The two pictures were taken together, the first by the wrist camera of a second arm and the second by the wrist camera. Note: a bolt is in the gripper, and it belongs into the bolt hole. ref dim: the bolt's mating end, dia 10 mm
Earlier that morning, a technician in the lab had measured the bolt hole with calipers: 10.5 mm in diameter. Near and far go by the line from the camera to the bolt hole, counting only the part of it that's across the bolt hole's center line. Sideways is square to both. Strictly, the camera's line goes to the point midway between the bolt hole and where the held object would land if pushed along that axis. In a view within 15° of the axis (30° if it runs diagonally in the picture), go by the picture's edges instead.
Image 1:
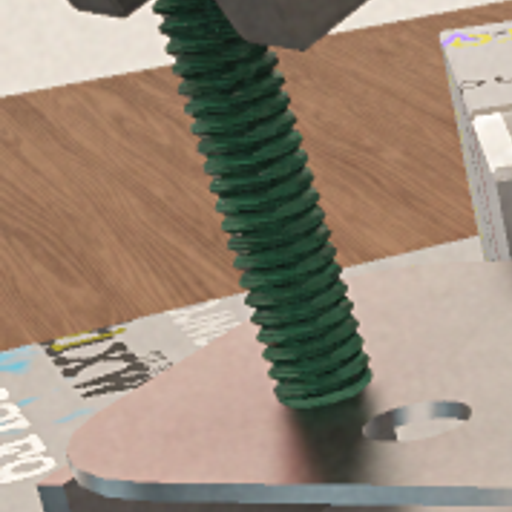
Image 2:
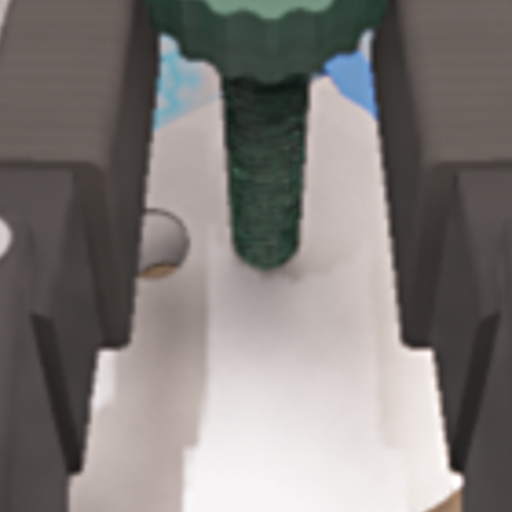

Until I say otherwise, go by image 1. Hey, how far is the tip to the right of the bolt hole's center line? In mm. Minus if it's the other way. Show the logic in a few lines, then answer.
Tip at (326, 389), bolt hole at (417, 420)
Gap along the axis ≈ 0.5 mm
Pushed straight in, it lands at (327, 393)
Its miss has a component of 82.2 px left
Scale that way ≈ 10.51 px/mm
Offset = 82.2 / 10.51 = 7.8 mm
Final answer: -7.8
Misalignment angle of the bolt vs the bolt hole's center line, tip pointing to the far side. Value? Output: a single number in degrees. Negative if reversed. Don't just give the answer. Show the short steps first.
Tip at (326, 389)
30 mm back along its center line: (239, 109)
If it were straight, that would be at (260, 103)
The difference has a component of 2.3 px to the near side
At about 2.14 px/mm, that's 2.3 / 2.14 = 1.1 mm
Its rear end leans asin(1.1 / 30) = 2° that way, so its tip points to the far side
Final answer: 2
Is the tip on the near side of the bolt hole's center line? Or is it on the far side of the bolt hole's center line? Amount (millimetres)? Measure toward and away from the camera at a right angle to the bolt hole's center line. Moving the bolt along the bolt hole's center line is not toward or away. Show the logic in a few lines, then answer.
Image 1: tip at (326, 389), bolt hole at (417, 420)
Image 2: tip at (265, 238), bolt hole at (151, 244)
Let g be the gap along the axis, d the offset away from image 1's camera, and s the offset to the right in image 1
s ≈ -7.8 mm
In image 1 it looks 5.0 mm out along the axis: 0.94 g + 0.34 d + 0.01 s = 5.0
In image 2 it looks -3.1 mm out along the axis: 0.35 g - 0.64 d - 0.68 s = -3.1
Solving: g = 0.5 mm, d = 13.4 mm
Final answer: 13.4 mm to the far side
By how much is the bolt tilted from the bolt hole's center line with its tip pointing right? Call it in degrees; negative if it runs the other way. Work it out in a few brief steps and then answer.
Tip at (326, 389)
30 mm back along its center line: (239, 109)
If it were straight, that would be at (260, 103)
The difference has a component of 21.7 px left
At about 10.96 px/mm, that's 21.7 / 10.96 = 2.0 mm
Its rear end leans asin(2.0 / 30) = 4° that way, so its tip points right
Final answer: 4
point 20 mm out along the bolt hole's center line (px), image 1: (375, 226)
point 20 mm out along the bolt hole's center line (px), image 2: (137, 189)
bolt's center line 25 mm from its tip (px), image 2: (265, 152)
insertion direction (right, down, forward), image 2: [0.00, 0.56, 0.83]
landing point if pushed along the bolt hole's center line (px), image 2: (265, 240)
